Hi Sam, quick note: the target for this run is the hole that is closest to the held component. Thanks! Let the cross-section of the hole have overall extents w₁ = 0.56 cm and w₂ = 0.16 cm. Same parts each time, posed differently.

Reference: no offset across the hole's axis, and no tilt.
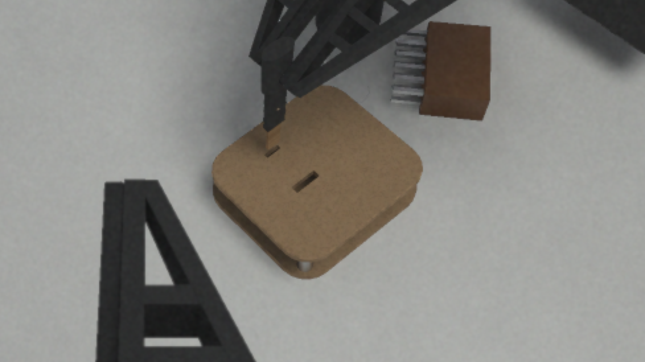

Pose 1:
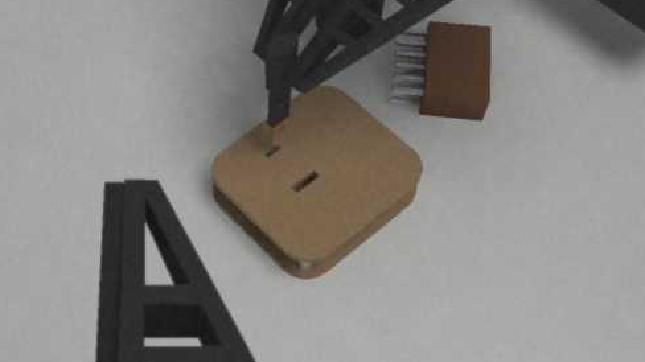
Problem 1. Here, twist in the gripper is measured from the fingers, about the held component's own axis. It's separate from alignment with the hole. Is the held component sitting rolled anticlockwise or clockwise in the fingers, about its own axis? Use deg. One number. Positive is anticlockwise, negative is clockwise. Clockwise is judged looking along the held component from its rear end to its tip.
0.0
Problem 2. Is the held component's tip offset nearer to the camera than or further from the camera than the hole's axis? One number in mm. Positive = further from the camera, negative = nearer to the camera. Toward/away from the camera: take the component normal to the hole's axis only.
-0.1
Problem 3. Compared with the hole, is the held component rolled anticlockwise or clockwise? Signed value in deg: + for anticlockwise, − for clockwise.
-0.6
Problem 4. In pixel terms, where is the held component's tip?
[277, 141]
